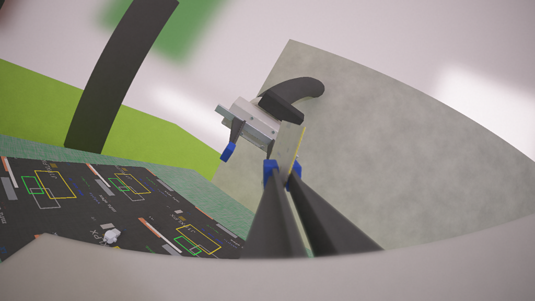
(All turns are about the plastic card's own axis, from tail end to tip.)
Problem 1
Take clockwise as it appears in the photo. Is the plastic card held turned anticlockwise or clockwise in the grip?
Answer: Clockwise
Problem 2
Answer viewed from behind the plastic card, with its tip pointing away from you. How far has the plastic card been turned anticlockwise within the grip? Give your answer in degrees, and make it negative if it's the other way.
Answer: -18
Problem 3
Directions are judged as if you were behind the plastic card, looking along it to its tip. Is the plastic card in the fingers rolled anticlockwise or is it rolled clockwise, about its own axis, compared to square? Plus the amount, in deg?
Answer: 18 deg clockwise
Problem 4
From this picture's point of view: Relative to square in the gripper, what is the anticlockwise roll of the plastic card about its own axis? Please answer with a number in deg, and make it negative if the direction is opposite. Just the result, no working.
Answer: -18
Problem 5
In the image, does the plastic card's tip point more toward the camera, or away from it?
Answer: Away
